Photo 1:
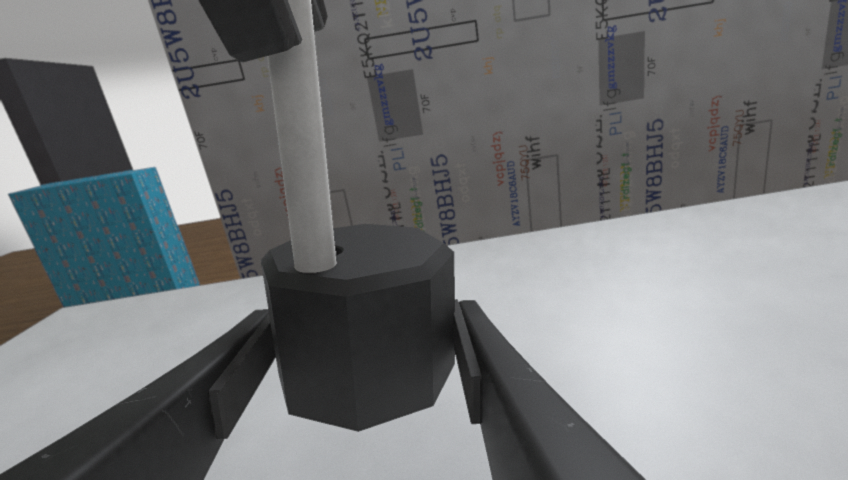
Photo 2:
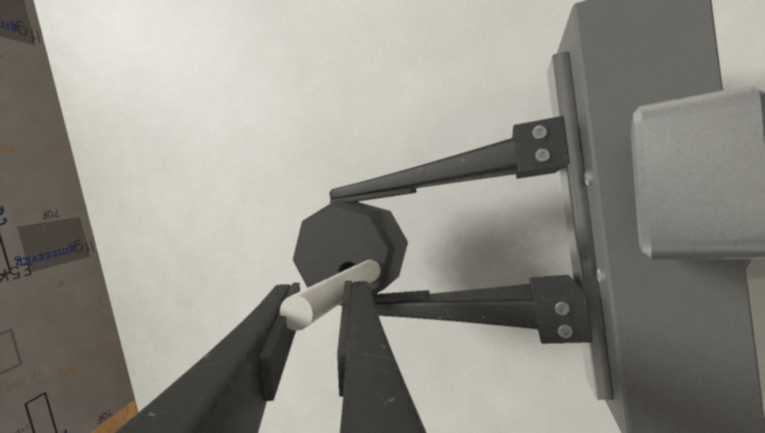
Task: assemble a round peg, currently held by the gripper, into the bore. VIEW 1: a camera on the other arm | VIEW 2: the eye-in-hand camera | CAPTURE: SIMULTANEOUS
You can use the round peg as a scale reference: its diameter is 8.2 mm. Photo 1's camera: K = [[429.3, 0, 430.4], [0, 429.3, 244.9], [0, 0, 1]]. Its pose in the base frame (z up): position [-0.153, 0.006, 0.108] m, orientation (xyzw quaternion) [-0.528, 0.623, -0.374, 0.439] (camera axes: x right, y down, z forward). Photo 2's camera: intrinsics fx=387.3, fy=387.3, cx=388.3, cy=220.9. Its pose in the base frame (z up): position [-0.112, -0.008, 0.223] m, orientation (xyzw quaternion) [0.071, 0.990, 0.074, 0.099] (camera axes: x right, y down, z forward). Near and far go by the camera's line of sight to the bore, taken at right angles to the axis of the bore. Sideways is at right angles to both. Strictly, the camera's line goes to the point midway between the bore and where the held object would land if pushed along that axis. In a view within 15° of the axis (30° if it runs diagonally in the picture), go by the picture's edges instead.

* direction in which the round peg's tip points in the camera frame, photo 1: [0.02, 0.95, 0.31]
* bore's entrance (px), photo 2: [349, 273]
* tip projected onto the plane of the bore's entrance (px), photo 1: [315, 265]
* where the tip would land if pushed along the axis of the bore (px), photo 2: [370, 270]
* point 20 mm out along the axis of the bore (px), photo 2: [330, 282]
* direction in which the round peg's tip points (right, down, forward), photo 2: [0.22, -0.03, 0.97]
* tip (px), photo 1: [315, 265]
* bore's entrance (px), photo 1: [322, 251]
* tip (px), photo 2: [370, 270]
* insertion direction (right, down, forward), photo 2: [0.22, -0.03, 0.97]
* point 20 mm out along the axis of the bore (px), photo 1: [312, 160]
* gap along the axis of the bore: 0 mm
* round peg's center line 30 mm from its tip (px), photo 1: [298, 110]

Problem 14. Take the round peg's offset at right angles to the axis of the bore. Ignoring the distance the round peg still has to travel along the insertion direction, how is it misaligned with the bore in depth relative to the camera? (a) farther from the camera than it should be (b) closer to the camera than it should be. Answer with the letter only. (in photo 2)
b
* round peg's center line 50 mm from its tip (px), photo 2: [320, 298]

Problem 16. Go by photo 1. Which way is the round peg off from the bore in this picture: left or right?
left

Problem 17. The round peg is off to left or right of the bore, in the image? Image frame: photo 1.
Left
